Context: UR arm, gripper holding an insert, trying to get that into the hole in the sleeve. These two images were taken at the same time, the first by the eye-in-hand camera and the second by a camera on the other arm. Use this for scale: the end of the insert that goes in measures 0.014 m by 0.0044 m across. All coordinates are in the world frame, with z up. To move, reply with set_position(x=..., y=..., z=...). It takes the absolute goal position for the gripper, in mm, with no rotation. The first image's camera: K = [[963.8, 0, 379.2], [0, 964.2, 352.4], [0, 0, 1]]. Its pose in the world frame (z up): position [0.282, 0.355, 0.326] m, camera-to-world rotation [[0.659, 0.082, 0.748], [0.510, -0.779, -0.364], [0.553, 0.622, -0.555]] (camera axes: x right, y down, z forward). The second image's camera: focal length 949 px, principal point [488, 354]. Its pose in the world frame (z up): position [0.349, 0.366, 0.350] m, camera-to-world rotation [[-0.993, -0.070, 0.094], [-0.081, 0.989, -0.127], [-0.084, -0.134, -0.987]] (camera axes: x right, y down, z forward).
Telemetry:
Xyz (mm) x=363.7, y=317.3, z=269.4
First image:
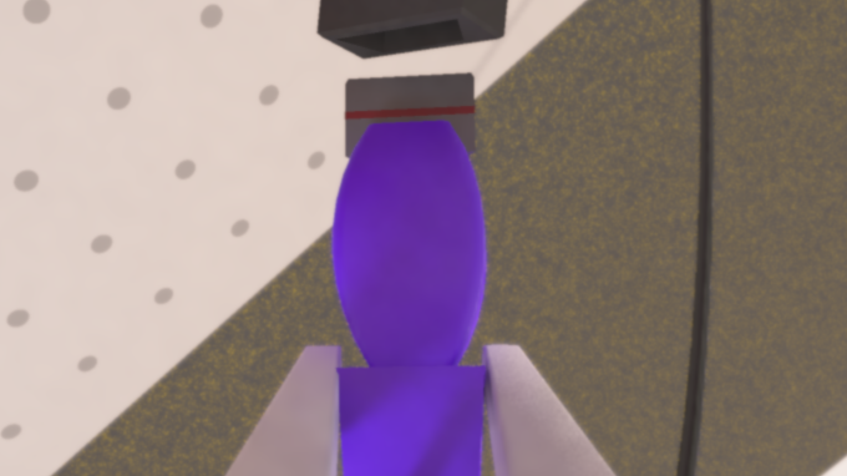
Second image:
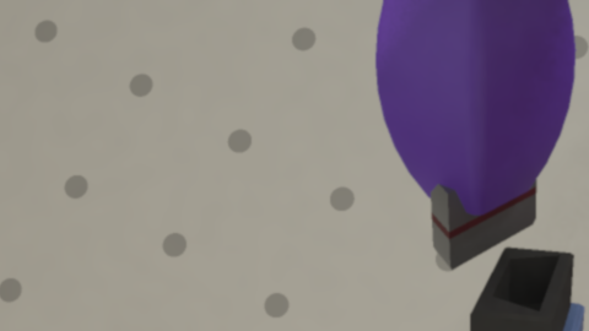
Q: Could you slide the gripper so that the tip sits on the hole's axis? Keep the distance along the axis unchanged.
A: set_position(x=358.3, y=319.5, z=272.5)
